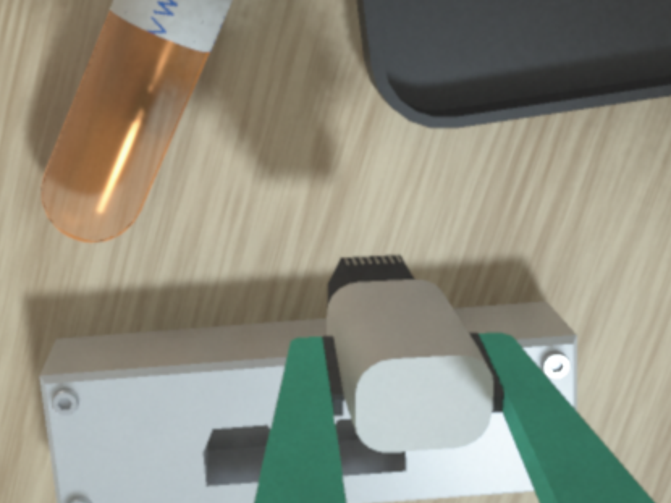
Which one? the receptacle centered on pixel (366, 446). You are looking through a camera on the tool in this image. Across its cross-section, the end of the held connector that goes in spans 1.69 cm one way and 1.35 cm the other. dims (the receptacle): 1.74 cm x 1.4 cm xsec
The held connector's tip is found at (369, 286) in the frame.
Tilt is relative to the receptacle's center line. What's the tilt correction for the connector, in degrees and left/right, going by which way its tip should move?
2° right

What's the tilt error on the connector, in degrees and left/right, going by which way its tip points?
2° left

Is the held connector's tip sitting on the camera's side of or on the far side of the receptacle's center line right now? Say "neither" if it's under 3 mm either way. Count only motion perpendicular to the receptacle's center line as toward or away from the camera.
camera's side

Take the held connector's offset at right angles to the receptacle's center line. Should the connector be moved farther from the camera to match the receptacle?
Yes

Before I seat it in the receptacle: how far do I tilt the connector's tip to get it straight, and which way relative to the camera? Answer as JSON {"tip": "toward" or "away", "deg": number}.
{"tip": "away", "deg": 5}

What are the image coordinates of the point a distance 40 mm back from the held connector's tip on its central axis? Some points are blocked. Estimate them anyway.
(421, 398)

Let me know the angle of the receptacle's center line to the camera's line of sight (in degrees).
32°

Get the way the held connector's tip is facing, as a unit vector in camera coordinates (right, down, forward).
[-0.06, -0.27, 0.96]

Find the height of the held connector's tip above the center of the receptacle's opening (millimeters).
12.6 mm

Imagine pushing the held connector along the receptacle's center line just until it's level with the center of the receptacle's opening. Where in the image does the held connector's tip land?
(360, 264)

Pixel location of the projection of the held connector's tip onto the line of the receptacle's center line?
(375, 479)

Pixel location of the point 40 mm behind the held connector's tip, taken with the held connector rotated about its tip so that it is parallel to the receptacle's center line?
(408, 383)
